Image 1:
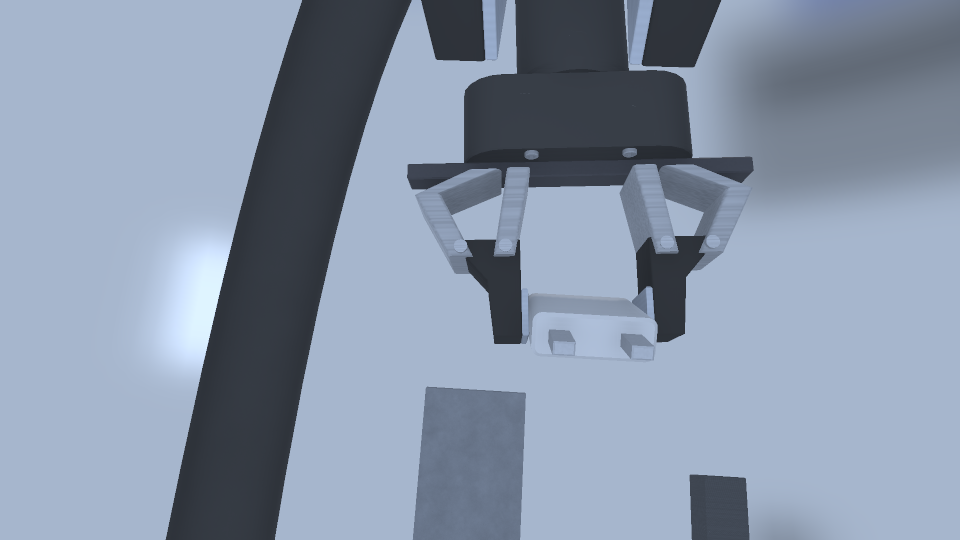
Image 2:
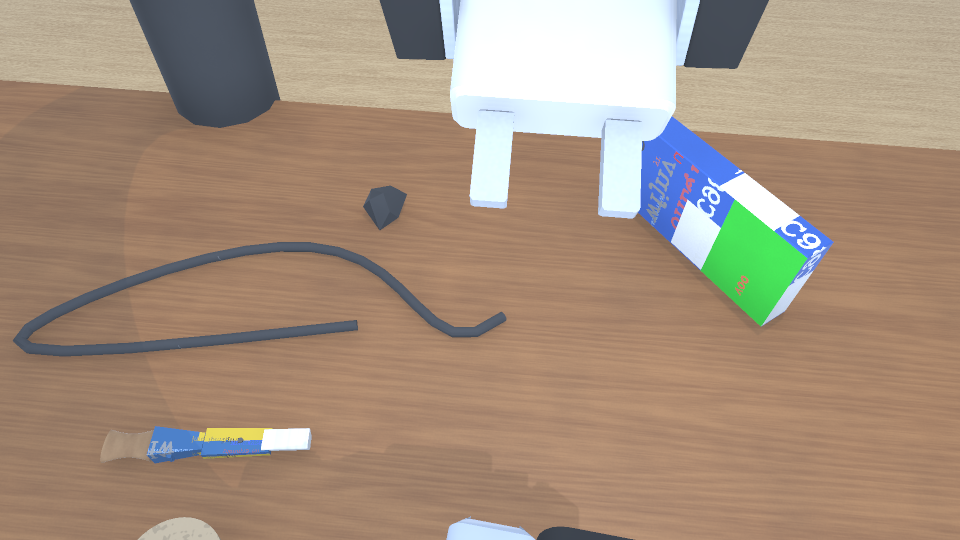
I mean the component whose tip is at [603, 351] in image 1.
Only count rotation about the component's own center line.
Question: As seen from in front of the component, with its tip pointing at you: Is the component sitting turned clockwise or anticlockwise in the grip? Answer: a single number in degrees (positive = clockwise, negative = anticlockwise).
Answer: 4.1

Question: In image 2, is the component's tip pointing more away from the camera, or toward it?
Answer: toward
